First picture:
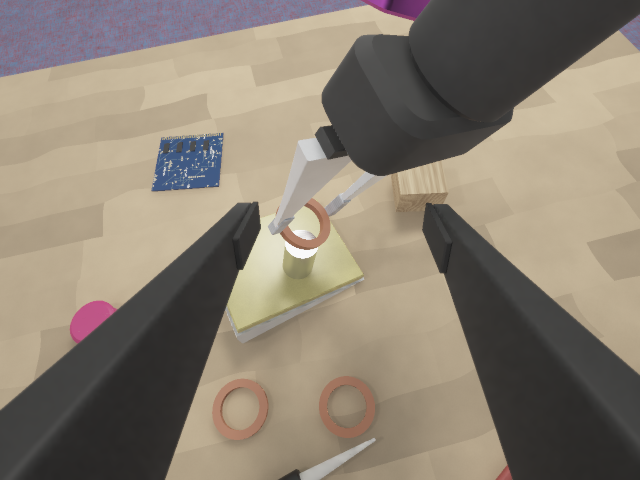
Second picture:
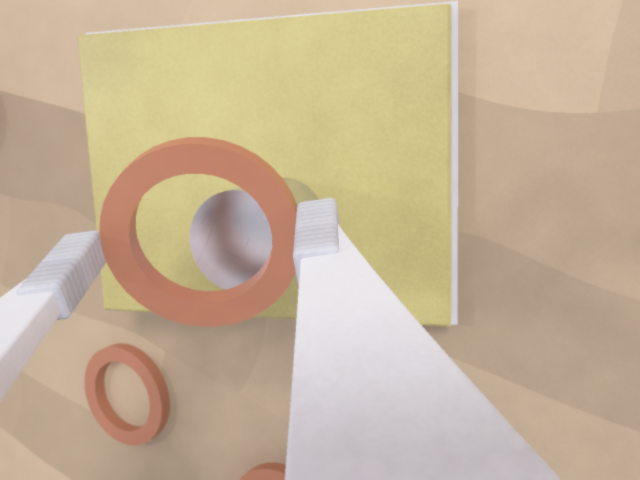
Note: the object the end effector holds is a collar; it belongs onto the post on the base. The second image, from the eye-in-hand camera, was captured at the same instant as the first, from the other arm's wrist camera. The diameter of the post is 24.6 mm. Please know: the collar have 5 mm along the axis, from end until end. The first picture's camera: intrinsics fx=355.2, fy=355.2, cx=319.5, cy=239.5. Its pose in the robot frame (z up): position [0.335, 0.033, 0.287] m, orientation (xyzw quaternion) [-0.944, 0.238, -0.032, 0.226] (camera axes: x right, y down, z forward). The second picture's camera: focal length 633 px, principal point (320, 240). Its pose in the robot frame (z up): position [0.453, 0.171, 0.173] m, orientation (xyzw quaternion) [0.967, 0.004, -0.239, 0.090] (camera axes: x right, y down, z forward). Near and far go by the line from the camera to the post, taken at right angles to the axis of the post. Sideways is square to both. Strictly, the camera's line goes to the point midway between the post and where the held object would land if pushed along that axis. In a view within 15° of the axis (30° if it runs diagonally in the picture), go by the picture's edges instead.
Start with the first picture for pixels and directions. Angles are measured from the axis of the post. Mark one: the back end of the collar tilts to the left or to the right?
right
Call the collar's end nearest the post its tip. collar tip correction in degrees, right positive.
20.4
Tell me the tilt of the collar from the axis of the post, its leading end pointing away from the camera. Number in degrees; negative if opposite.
4.1
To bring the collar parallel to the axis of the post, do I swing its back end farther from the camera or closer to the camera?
Farther
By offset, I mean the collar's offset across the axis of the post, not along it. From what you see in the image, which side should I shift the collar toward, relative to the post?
The right
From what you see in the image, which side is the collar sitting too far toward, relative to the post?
The left
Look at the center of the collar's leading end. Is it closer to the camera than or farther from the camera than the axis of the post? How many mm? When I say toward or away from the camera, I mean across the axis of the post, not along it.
Farther, 5 mm
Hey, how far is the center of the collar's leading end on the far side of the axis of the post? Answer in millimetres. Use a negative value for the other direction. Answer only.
5
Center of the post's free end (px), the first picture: (301, 243)
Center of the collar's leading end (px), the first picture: (302, 223)
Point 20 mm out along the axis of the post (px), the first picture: (304, 228)
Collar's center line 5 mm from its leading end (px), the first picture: (305, 220)
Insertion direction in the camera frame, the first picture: [-0.14, 0.52, 0.84]
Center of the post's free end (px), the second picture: (236, 241)
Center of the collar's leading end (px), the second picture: (205, 231)
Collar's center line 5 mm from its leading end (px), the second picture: (200, 241)
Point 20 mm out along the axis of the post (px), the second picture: (199, 259)
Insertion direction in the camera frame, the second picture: [0.26, -0.18, 0.95]
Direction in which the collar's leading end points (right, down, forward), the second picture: [0.00, -0.42, 0.91]
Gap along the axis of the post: 18 mm
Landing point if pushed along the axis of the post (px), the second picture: (239, 218)
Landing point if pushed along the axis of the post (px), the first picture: (299, 237)
